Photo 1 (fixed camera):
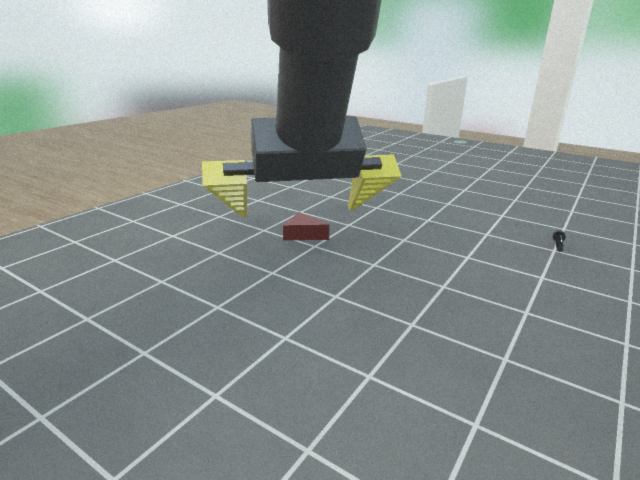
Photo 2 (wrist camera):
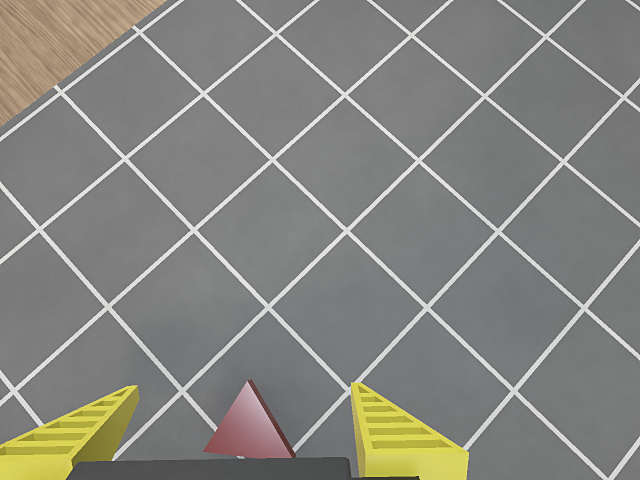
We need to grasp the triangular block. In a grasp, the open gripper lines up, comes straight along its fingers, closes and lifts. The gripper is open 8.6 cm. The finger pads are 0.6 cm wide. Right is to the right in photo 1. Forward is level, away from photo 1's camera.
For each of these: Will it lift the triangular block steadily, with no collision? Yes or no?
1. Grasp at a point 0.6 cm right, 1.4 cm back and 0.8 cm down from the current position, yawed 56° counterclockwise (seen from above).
Yes
